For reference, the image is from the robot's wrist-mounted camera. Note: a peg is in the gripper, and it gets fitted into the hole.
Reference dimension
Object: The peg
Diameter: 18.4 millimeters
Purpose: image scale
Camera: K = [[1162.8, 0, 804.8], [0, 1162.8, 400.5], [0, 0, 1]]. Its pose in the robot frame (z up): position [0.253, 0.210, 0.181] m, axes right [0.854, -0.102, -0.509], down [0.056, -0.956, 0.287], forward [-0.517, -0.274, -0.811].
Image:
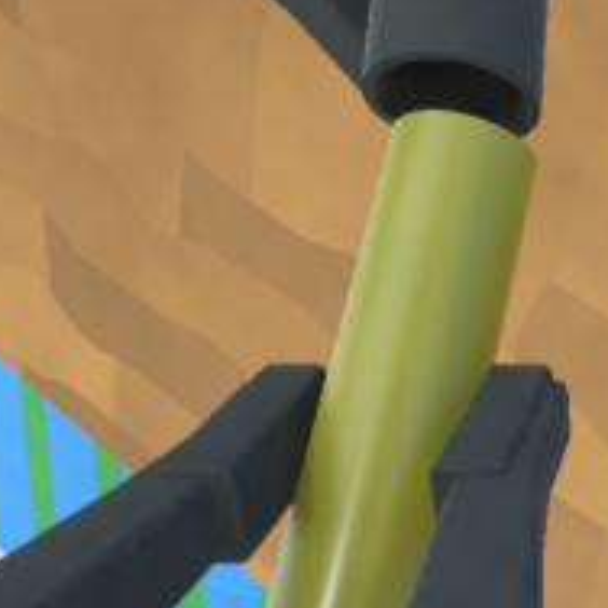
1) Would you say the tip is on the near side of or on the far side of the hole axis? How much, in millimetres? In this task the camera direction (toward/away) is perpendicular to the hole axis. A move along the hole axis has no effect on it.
4 mm to the far side
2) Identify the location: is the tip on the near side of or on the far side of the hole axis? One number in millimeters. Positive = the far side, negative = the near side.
4
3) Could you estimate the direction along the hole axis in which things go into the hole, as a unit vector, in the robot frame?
[-0.22, 0.83, -0.51]
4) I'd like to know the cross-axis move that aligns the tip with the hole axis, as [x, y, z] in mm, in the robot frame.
[1.3, 2.4, 3.3]
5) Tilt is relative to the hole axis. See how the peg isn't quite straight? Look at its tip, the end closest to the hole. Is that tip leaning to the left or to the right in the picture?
Right
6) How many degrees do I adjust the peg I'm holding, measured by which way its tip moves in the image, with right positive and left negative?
-7°
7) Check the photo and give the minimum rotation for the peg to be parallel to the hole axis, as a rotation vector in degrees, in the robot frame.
[4, 4, 5]
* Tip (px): (466, 150)
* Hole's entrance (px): (453, 102)
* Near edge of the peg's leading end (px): (469, 115)
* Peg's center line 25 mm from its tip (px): (423, 329)
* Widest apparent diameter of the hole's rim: 156 px
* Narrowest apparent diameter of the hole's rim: 78 px
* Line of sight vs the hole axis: 59°
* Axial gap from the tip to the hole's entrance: 4 mm
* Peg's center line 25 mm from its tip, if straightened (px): (450, 331)
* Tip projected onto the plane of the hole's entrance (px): (468, 120)
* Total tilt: 8°
